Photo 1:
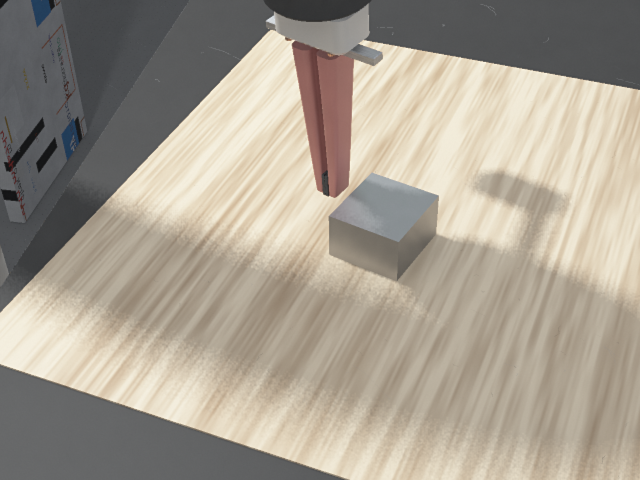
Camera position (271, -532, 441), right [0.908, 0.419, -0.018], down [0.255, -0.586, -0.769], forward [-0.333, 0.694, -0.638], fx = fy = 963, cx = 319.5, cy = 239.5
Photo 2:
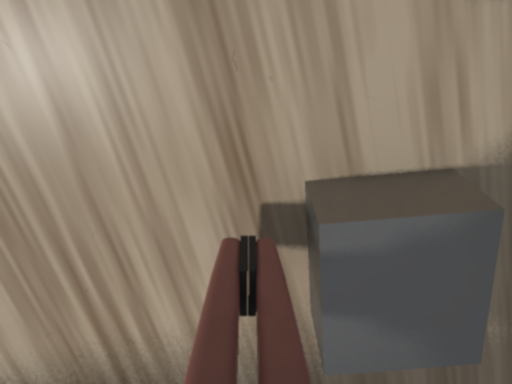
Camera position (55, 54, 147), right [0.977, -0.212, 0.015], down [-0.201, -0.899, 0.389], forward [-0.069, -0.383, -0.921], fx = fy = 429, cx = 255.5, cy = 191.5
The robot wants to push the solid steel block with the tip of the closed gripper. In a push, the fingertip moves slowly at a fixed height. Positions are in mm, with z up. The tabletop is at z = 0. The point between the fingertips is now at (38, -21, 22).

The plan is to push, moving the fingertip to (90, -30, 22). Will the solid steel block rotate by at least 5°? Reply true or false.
true

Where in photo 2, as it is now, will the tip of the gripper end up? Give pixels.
(407, 250)

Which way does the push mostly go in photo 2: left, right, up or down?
right

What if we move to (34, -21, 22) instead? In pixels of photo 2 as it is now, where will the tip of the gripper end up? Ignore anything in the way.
(236, 259)

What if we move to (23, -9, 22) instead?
(197, 235)
